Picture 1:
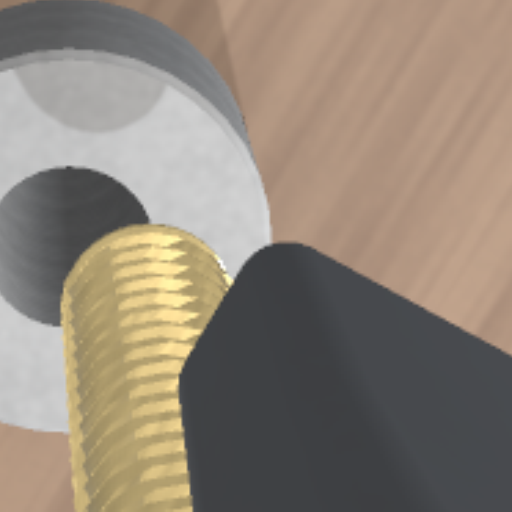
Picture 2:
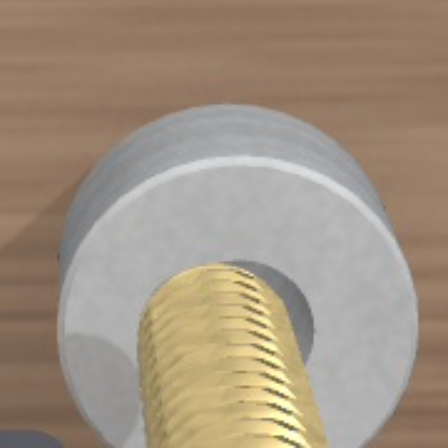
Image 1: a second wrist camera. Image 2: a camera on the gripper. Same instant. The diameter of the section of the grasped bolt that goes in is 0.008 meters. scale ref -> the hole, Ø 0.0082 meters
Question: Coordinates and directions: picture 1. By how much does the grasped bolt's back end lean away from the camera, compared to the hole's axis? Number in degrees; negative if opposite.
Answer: 2
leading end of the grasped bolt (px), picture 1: (147, 300)
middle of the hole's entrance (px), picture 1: (69, 247)
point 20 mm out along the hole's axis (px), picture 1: (82, 491)
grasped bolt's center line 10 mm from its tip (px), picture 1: (168, 429)
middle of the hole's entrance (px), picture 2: (238, 332)
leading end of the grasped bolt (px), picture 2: (212, 334)
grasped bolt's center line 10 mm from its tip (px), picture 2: (234, 441)
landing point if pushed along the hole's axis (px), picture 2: (204, 282)
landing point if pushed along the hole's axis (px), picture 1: (140, 244)
